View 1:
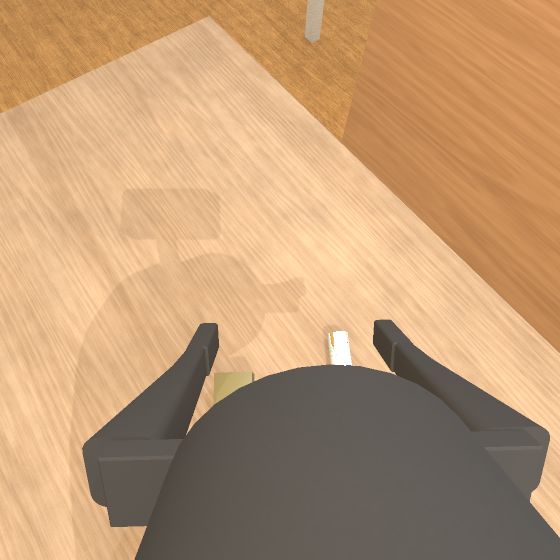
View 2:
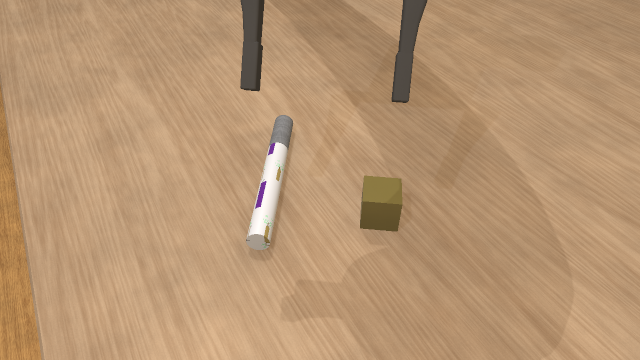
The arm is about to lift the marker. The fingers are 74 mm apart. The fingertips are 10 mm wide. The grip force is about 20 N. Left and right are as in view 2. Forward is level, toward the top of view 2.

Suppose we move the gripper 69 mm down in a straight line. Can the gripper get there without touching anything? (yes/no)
yes
